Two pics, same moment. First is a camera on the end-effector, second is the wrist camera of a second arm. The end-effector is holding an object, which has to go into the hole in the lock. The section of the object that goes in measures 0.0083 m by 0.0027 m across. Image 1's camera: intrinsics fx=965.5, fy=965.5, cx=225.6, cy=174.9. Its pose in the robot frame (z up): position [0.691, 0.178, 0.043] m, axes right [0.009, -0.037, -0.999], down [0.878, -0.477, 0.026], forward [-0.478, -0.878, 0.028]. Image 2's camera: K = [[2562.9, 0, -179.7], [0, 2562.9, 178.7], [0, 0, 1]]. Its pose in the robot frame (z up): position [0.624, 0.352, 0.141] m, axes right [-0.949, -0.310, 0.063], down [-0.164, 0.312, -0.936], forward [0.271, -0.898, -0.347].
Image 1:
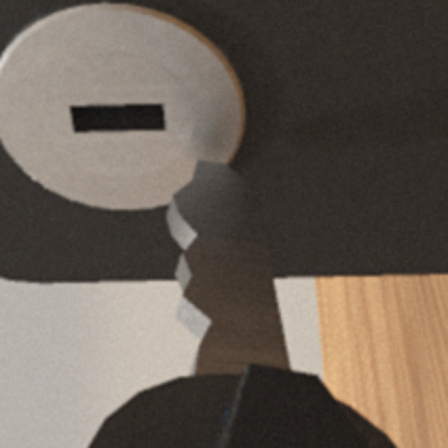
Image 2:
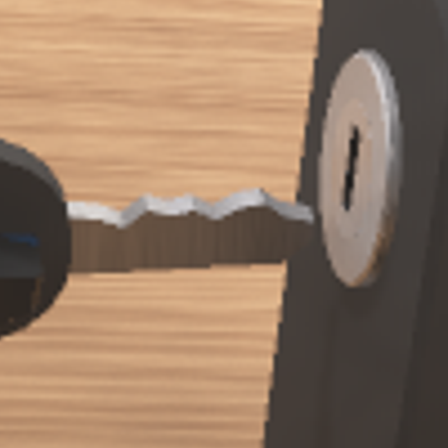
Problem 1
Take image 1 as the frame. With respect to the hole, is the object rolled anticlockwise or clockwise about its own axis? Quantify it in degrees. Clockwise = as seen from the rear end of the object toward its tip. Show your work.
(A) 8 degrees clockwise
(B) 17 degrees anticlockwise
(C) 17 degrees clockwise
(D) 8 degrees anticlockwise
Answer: Across its tip, its midline runs from x=194, y=170 to x=219, y=173
Matched to the hole, that would run from x=193, y=173 to x=219, y=170
So it's rolled about 17° clockwise
Answer: C

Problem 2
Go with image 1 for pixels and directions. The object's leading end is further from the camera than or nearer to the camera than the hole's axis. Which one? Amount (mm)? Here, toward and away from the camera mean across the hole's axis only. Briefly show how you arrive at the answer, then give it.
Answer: Image 1: tip at x=206, y=171, hole at x=118, y=117
Image 2: tip at x=311, y=223, hole at x=351, y=169
Let g be the gap along the axis, d the offset away from image 1's camera, and s the offset to the right in image 1
s ≈ 8.8 mm
In image 1 it looks 3.8 mm out along the axis: 0.6 g + 0.8 d - 0.06 s = 3.8
In image 2 it looks 3.9 mm out along the axis: 0.96 g + 0.25 d + 0.13 s = 3.9
Solving: g = 1.8 mm, d = 4.0 mm
Answer: 4.0 mm further
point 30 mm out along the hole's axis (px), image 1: x=78, y=374
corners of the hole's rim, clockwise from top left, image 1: x=69, y=105, x=163, y=102, x=166, y=130, x=73, y=132
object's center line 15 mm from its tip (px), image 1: x=223, y=289
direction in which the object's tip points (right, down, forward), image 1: [-0.11, -0.66, 0.75]
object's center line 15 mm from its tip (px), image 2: x=167, y=231
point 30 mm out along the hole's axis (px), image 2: x=59, y=157
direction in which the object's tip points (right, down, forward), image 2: [1.00, -0.06, 0.01]
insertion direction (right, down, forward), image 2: [1.00, 0.04, 0.08]
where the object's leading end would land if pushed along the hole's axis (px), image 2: x=328, y=223
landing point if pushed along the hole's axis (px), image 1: x=207, y=159

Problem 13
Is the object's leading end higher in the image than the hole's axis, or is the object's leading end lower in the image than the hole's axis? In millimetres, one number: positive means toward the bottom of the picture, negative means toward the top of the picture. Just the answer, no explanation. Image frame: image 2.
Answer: +5.7

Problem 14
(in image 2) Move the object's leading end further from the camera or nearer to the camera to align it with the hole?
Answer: nearer

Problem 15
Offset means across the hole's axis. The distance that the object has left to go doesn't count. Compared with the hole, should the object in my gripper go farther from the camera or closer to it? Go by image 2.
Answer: It should go closer to the camera.
